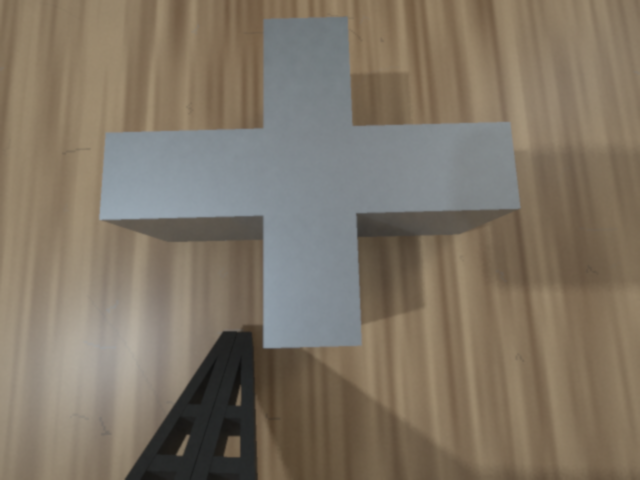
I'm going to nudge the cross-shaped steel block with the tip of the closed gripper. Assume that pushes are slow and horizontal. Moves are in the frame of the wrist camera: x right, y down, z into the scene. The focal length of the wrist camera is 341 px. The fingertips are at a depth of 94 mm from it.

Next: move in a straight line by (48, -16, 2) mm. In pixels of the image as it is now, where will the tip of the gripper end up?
(411, 280)

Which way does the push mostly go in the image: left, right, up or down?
right

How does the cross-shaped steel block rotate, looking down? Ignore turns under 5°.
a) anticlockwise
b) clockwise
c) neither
a

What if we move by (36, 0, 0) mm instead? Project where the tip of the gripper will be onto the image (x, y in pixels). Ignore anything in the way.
(370, 338)
